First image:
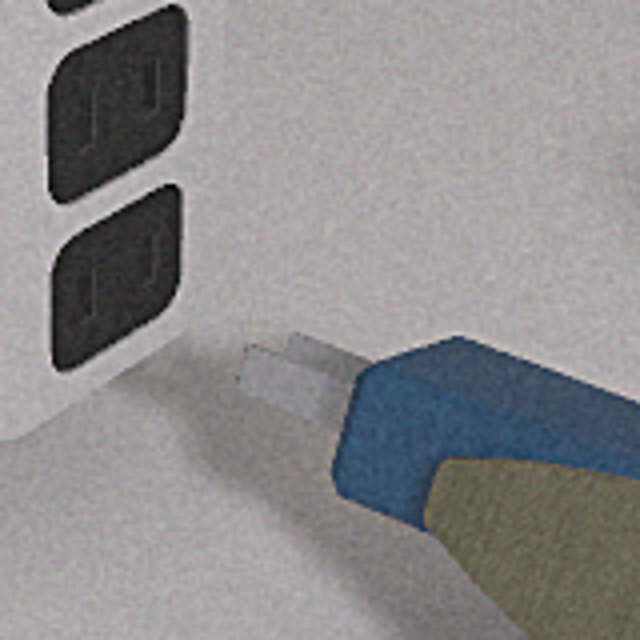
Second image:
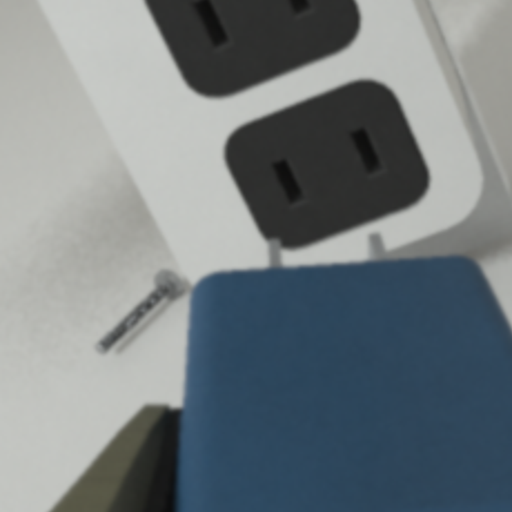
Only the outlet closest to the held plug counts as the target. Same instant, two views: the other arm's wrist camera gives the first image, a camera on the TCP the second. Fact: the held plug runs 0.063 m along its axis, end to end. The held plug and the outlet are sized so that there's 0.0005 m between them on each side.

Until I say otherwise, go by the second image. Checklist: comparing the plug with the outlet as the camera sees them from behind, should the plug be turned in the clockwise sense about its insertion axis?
No
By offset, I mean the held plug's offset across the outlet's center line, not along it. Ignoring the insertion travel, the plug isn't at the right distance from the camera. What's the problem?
It's too far from the camera.
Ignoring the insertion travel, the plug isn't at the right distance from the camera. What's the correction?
Bring it closer to the camera.
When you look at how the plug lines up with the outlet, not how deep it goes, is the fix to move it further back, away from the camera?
No
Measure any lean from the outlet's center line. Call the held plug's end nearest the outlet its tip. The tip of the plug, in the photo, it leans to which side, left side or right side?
left
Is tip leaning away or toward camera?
away
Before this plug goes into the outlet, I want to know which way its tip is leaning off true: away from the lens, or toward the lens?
Away from the lens
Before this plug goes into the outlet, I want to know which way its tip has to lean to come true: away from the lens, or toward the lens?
Toward the lens
